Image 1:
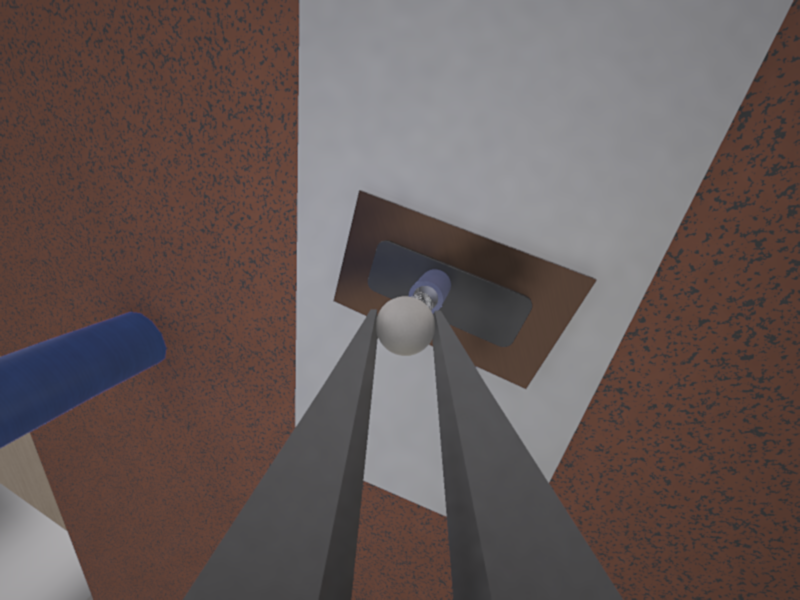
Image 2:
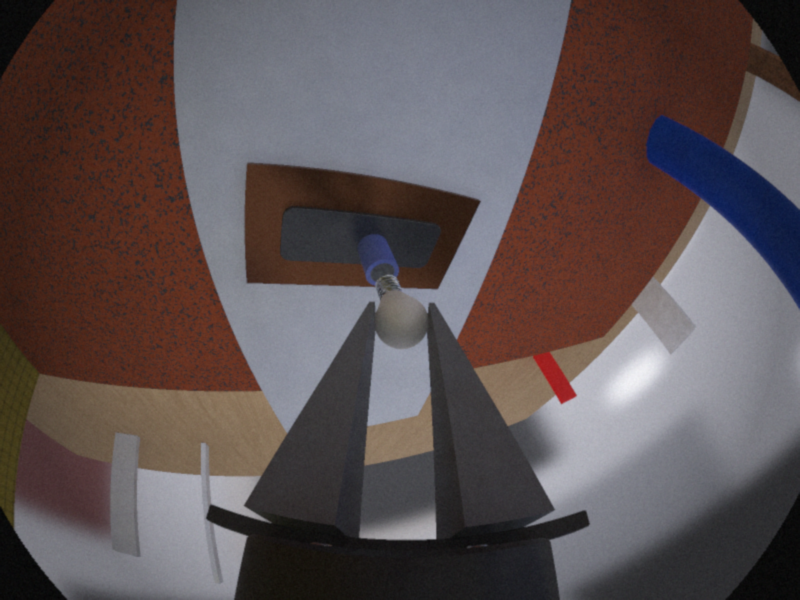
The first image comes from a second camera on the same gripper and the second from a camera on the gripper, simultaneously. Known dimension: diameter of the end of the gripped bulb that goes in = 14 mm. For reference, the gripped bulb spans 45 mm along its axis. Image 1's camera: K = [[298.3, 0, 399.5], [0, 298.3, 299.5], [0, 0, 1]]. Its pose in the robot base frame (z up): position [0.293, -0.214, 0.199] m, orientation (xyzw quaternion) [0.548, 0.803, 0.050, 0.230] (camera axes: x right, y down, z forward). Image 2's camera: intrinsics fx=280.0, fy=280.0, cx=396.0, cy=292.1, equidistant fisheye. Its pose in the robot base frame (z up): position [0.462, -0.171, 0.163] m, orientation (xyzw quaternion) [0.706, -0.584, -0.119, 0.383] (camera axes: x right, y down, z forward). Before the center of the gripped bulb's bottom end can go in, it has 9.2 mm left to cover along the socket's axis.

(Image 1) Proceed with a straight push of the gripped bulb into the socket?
Yes. It's lined up and straight, so guide it straight in.
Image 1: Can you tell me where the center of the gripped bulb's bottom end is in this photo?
[421, 303]
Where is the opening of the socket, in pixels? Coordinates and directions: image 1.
[425, 298]
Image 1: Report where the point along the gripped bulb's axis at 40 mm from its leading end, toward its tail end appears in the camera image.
[399, 334]
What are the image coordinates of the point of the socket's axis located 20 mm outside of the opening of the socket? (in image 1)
[416, 310]
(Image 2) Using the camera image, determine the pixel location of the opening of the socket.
[382, 273]
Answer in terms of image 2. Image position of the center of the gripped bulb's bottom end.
[386, 283]
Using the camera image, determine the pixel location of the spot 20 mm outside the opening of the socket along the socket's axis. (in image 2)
[391, 295]
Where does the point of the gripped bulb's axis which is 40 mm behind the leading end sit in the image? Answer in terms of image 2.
[406, 335]
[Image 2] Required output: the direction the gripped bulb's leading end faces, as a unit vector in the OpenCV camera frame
[-0.28, -0.67, 0.68]
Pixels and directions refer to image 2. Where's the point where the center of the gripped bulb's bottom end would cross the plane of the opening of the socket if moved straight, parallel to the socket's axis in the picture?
[382, 273]
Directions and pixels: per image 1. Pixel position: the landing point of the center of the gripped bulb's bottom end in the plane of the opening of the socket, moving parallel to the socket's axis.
[425, 298]
